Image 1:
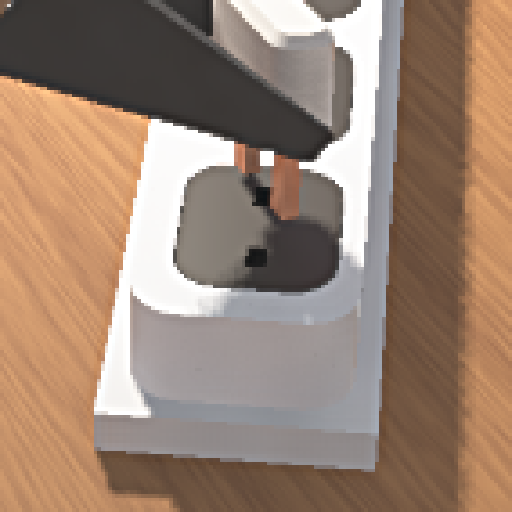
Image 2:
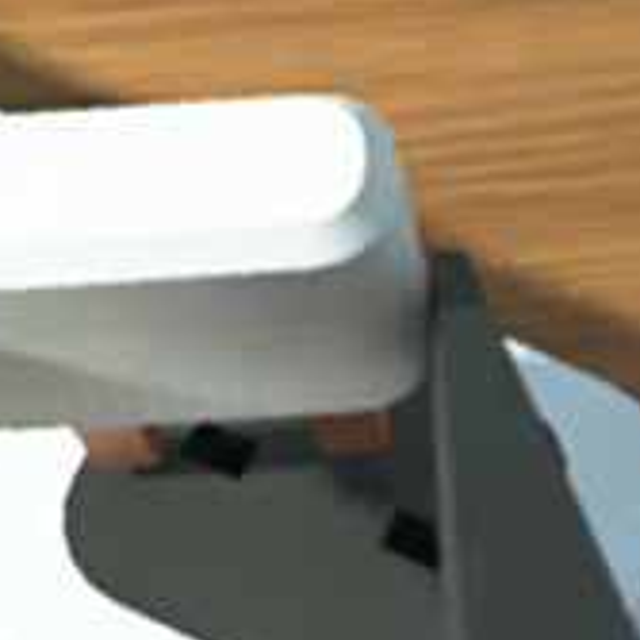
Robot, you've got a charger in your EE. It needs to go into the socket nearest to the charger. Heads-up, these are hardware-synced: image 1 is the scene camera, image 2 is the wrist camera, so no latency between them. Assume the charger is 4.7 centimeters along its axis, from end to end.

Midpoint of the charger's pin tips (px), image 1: (265, 191)
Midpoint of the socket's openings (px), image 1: (260, 226)
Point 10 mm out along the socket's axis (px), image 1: (261, 190)
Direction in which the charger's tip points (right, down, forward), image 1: [-0.04, 0.90, 0.43]
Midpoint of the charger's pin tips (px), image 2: (243, 442)
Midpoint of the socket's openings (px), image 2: (319, 494)
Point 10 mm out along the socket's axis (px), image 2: (315, 457)
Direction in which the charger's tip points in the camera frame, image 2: [0.05, 0.47, 0.88]
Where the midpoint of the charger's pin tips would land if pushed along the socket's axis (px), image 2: (246, 456)
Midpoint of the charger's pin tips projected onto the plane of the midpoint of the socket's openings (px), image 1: (264, 204)
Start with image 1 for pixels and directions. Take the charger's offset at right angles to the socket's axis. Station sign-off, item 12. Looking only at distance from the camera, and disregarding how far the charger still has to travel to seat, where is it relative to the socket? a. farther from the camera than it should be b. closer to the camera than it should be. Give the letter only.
a
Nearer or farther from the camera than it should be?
farther
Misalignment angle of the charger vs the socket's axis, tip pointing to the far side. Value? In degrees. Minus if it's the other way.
-8
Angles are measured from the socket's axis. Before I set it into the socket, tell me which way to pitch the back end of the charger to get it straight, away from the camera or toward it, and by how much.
Toward the camera by 8°
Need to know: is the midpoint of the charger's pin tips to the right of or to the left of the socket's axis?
Right
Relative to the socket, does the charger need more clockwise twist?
Yes.
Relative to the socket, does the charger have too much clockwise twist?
No.
